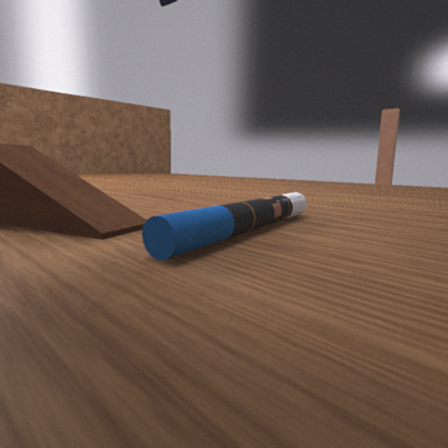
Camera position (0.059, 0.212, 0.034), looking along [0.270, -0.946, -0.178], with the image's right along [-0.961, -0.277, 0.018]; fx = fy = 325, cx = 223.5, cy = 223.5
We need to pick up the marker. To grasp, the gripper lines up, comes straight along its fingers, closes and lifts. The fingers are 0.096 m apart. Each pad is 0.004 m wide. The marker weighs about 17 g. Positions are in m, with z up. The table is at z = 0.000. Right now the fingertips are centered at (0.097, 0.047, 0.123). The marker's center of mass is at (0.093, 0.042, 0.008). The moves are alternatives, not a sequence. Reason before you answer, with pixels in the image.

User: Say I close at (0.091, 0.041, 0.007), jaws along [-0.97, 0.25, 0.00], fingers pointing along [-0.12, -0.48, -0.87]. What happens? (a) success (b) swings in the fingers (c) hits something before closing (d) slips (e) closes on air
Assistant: Open fingertips: (182, 210) and (346, 227)
Their height above the table: 0.007 m
Way in: clear.
The fingers overlap it by 0.012 m from their tips.
Width at the pads: 0.015 m
Once gripped, the pads press on it head-on.
Weight: about 17 g
Center of mass: (249, 215)
The pads can hold that.
Answer: a

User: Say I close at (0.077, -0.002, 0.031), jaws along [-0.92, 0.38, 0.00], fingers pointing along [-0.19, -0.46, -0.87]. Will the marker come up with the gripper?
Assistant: Open fingertips: (229, 169) and (368, 173)
Their height above the table: 0.031 m
Way in: clear.
Between the pads: nothing. They close 0.016 m short of it.
Answer: No.
